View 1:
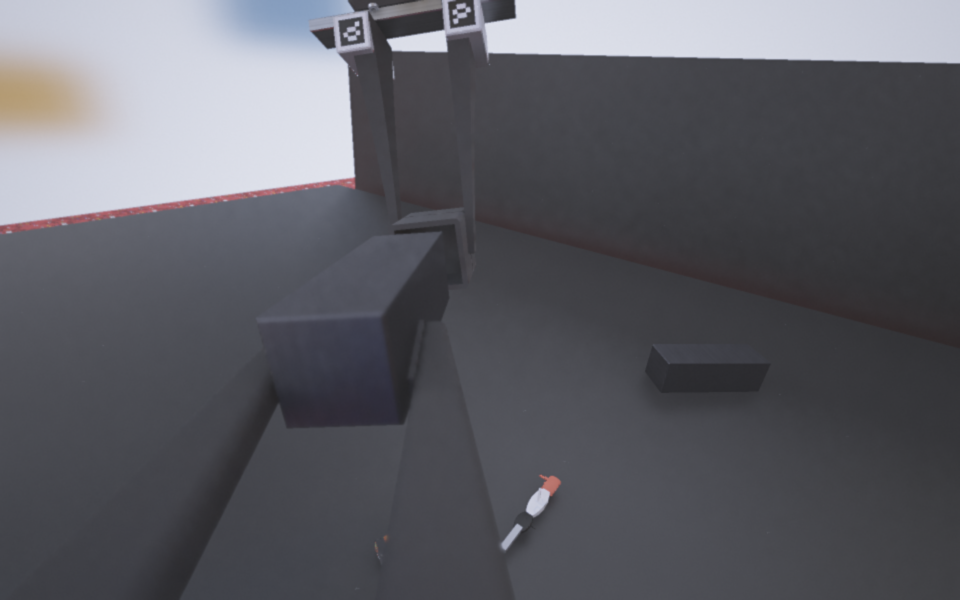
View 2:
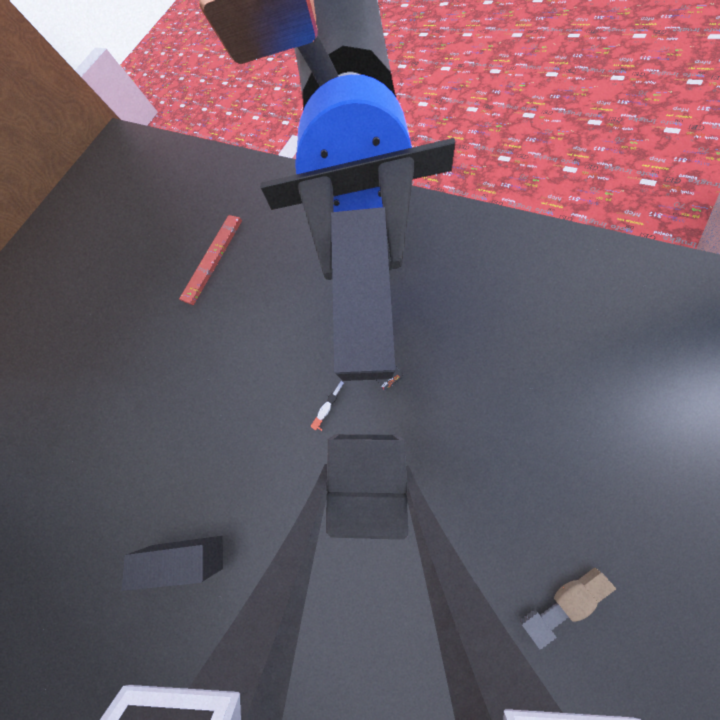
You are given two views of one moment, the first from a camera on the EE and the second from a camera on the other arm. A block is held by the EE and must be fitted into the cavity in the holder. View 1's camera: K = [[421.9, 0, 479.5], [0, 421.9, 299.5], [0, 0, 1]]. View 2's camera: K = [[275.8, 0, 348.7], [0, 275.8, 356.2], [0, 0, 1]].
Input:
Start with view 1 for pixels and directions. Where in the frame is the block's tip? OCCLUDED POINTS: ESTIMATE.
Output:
[412, 267]

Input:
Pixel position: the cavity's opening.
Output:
[428, 257]

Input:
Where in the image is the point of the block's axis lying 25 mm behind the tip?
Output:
[398, 286]

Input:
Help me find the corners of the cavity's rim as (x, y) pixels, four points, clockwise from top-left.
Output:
[393, 230], [454, 224], [462, 283], [404, 289]

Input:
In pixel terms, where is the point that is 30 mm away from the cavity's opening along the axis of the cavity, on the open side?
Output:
[414, 275]

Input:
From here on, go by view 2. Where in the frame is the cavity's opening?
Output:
[365, 436]

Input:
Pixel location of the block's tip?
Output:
[365, 376]

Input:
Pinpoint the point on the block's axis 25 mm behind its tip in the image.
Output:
[363, 329]

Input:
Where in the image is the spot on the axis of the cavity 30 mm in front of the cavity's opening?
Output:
[365, 377]

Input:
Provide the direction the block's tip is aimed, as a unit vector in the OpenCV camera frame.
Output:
[0.03, 0.98, -0.21]

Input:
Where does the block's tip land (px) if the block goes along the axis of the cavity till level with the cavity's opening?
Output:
[366, 437]

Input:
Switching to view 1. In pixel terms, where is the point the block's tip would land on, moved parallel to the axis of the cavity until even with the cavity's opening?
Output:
[427, 250]

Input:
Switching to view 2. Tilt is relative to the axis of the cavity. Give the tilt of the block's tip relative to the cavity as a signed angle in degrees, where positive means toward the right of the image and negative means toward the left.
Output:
+2°

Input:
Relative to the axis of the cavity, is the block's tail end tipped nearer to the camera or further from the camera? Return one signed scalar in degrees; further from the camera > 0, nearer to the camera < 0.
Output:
0

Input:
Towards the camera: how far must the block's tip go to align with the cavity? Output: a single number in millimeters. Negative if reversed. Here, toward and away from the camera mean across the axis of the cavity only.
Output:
-3

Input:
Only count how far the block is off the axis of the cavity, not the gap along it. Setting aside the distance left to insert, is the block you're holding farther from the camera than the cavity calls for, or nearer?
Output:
Nearer

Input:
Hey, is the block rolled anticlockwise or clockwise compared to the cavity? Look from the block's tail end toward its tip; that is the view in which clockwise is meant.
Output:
Clockwise

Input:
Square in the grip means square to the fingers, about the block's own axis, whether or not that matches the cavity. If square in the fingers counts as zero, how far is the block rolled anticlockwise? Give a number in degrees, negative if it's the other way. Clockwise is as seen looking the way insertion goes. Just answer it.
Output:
5

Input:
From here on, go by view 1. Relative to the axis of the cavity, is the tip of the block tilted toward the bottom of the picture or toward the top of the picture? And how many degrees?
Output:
0 degrees
